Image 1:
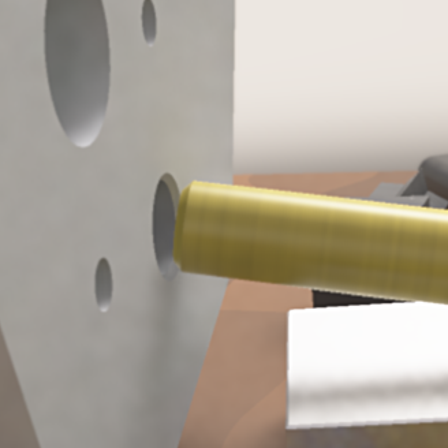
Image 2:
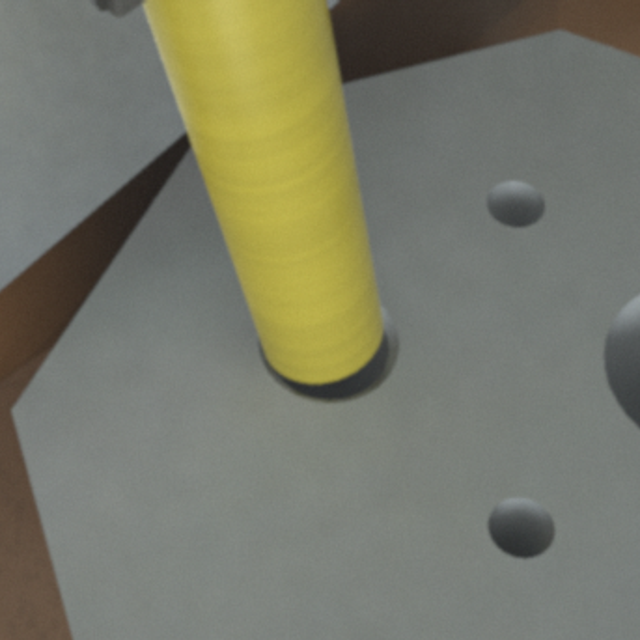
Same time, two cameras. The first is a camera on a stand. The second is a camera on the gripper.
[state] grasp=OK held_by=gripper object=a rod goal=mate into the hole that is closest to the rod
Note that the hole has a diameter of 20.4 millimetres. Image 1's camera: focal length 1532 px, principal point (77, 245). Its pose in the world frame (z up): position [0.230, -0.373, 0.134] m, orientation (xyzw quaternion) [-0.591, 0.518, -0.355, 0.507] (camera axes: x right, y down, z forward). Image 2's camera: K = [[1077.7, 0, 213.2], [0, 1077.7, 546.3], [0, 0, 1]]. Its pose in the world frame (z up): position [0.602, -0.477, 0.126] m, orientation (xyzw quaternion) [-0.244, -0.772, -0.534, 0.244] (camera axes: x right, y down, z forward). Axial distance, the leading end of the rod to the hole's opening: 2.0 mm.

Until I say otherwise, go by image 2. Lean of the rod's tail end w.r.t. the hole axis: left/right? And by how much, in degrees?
left, 13.3°
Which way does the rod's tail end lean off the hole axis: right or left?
left
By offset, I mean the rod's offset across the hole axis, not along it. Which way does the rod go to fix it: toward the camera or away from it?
Away from the camera, 1 mm.
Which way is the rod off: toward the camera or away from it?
Toward the camera, 1 mm.
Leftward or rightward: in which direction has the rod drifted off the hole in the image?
Leftward
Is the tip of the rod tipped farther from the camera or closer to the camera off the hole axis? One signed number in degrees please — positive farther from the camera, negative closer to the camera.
-0.9
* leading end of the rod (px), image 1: (178, 225)
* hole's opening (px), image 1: (168, 227)
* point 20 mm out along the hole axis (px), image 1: (259, 224)
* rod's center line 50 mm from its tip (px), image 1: (415, 254)
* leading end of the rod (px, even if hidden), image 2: (324, 339)
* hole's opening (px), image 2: (328, 342)
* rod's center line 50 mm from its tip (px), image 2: (261, 100)
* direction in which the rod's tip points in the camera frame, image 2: [0.24, 0.42, 0.87]
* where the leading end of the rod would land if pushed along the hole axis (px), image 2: (323, 345)
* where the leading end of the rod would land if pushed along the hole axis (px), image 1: (170, 225)
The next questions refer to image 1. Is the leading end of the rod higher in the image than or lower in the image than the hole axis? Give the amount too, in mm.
0 mm
